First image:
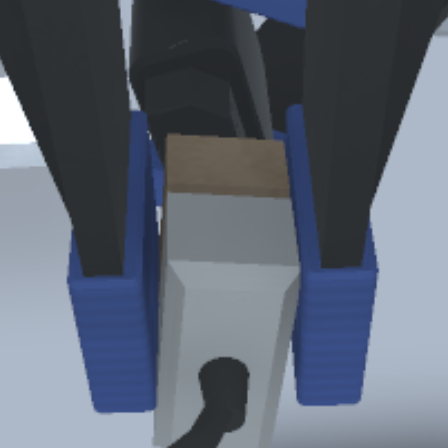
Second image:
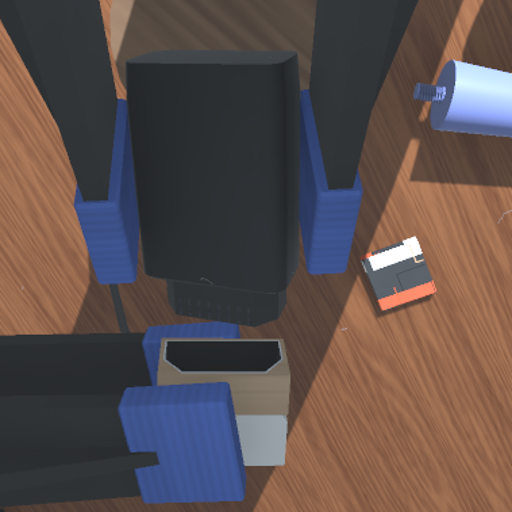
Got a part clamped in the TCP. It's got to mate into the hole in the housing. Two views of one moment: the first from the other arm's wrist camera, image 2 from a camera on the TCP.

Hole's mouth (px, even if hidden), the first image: [214, 231]
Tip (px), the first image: [210, 179]
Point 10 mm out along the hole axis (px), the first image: [211, 184]
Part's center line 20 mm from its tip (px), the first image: [206, 92]
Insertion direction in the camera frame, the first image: [0.04, 0.65, -0.76]
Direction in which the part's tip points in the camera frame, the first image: [0.03, 0.69, -0.72]
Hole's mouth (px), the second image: [223, 356]
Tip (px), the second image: [223, 308]
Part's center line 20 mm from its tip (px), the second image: [218, 212]
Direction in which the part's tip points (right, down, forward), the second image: [0.05, 0.92, 0.40]
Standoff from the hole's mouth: 10.8 mm
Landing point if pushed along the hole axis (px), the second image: [222, 355]
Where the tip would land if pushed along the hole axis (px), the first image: [213, 230]

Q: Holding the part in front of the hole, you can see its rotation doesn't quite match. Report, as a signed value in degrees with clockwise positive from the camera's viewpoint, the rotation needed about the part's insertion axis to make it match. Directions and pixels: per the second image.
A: -21 degrees

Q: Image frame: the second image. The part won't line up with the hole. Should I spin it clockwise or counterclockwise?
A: Spin it 21° counterclockwise.

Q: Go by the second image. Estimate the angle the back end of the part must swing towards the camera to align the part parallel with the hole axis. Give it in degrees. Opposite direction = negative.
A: 0

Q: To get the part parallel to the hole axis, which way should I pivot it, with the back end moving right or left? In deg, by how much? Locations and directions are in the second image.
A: 3 degrees right

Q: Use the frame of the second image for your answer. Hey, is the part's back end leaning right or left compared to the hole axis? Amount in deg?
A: 3 degrees left

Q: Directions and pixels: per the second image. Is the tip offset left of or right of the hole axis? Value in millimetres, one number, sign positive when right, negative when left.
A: -0.1

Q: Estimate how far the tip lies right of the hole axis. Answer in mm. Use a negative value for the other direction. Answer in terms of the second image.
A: -0.1

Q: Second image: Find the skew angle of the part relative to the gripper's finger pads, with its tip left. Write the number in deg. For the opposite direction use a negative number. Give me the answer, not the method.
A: 0

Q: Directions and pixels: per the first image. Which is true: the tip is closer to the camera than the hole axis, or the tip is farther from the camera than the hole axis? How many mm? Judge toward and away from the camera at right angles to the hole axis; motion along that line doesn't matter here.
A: 0.1 mm closer
